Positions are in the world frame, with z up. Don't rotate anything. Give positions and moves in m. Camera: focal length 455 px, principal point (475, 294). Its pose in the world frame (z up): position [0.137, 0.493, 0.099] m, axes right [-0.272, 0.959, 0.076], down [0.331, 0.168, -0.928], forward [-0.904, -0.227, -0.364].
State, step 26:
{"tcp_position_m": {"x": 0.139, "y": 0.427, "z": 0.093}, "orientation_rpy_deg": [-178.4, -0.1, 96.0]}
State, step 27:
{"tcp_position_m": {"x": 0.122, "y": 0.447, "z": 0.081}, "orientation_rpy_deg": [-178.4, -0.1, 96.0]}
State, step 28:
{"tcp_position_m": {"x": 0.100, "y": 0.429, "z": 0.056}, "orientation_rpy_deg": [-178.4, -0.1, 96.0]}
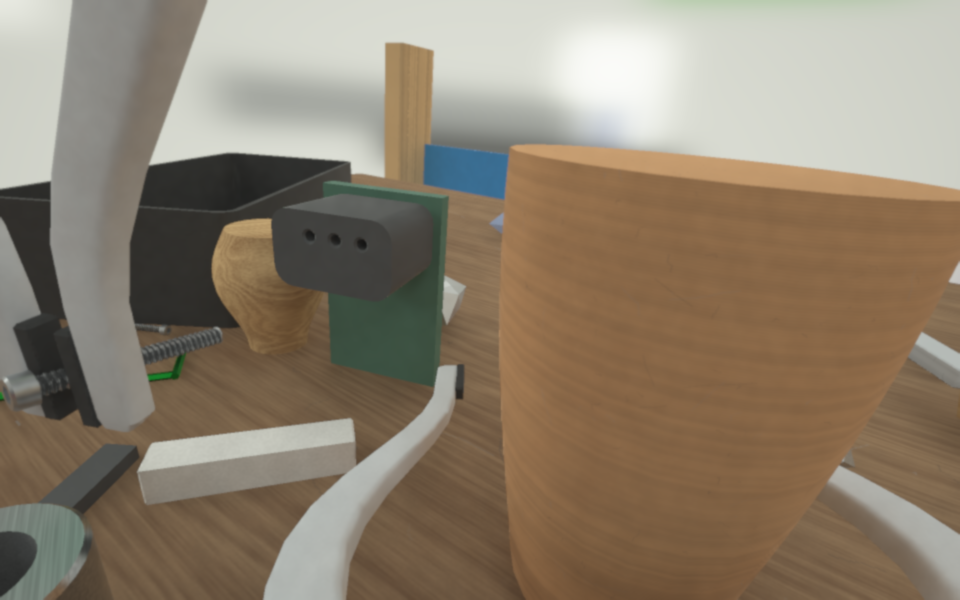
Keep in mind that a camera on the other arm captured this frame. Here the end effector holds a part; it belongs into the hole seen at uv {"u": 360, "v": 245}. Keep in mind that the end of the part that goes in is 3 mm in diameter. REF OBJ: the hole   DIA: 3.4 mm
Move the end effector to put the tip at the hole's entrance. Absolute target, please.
{"x": 0.043, "y": 0.424, "z": 0.057}
